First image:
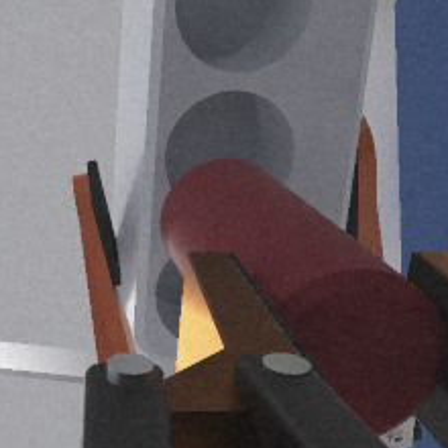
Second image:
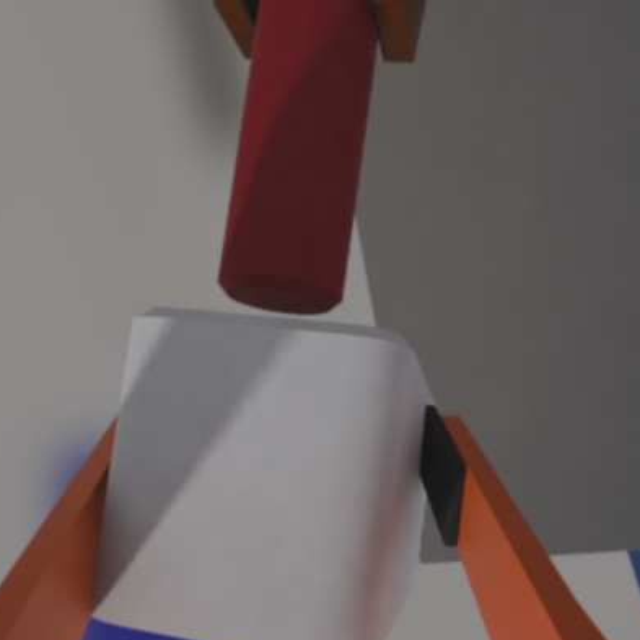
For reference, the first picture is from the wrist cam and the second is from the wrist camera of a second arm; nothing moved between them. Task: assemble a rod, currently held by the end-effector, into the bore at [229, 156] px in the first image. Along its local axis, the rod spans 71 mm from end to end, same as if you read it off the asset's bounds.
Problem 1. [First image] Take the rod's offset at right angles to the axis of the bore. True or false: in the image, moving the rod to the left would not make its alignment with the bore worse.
False
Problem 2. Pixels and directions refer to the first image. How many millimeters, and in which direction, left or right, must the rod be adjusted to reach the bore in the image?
3.4 mm, right
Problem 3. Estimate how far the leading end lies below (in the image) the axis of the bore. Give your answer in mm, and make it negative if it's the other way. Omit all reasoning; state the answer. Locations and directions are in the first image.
10.3
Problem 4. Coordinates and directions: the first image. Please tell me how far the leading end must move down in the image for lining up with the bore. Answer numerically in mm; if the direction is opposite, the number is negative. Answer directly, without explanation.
-10.3
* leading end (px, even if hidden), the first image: (220, 217)
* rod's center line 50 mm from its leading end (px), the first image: (300, 306)
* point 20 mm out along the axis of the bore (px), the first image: (255, 178)
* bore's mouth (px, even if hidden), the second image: (300, 363)
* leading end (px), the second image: (278, 301)
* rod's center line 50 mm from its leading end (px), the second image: (313, 58)
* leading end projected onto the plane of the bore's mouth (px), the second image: (271, 353)
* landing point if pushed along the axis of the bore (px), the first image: (208, 204)
